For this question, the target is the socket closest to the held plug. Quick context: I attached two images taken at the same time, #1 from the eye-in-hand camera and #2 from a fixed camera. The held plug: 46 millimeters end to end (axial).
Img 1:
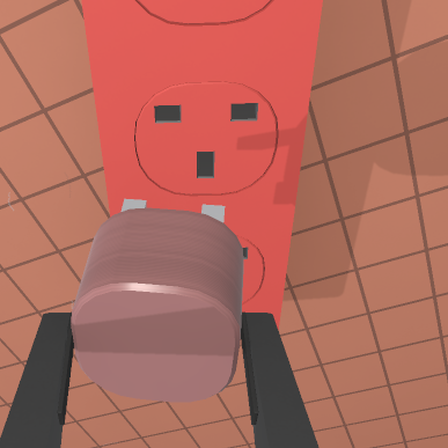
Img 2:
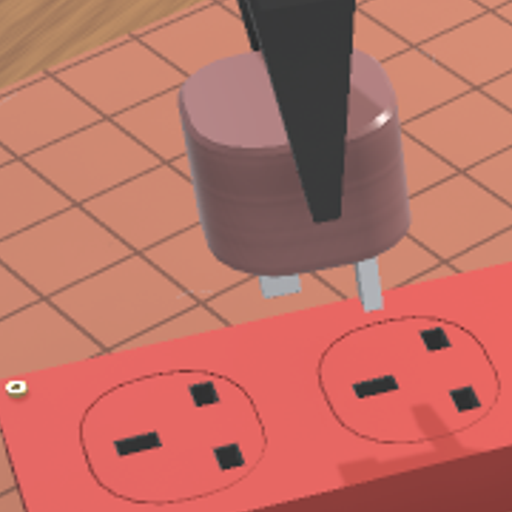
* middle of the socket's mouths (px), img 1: [205, 143]
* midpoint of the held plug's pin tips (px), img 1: [173, 233]
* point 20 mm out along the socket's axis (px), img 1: [206, 181]
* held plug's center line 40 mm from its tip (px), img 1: [157, 333]
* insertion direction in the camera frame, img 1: [0.05, -0.74, 0.67]
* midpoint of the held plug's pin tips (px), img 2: [315, 284]
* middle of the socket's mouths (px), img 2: [408, 378]
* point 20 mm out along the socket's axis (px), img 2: [400, 306]
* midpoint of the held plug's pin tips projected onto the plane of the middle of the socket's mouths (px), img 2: [327, 369]
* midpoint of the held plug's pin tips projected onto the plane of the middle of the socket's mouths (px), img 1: [176, 188]
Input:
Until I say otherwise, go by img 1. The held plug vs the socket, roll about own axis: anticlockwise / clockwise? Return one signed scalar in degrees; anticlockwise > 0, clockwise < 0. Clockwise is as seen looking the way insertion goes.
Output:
-3.0
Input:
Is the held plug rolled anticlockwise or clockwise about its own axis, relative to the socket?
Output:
clockwise
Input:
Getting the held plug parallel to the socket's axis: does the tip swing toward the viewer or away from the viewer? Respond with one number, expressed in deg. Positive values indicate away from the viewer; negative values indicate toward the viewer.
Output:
0.1
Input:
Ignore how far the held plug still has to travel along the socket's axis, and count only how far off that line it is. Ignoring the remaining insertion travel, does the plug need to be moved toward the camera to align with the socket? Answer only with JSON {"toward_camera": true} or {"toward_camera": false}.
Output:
{"toward_camera": true}
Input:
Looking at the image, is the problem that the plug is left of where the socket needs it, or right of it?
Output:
It's left of it.
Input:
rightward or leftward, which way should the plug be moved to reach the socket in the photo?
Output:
rightward
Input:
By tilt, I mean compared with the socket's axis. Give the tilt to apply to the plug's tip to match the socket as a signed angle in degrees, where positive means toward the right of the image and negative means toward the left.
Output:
-4.2°
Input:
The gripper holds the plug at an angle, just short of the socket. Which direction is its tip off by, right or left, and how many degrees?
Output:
Right, 4.2 degrees
